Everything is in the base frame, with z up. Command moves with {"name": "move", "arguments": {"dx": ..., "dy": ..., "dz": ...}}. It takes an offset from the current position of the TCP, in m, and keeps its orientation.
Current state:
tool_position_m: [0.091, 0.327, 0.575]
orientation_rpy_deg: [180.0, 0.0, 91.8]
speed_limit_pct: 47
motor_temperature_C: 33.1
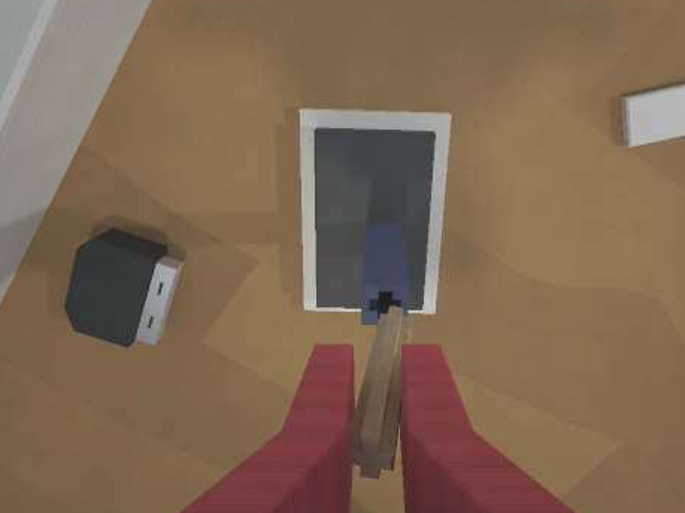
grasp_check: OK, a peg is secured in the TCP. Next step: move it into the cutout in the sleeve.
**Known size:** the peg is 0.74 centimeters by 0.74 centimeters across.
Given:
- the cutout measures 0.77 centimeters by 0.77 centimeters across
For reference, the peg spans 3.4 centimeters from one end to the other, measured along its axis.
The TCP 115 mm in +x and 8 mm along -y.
{"name": "move", "arguments": {"dx": 0.115, "dy": -0.008, "dz": 0.000}}

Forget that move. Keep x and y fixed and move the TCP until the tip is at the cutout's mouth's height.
{"name": "move", "arguments": {"dx": 0.000, "dy": 0.000, "dz": -0.003}}
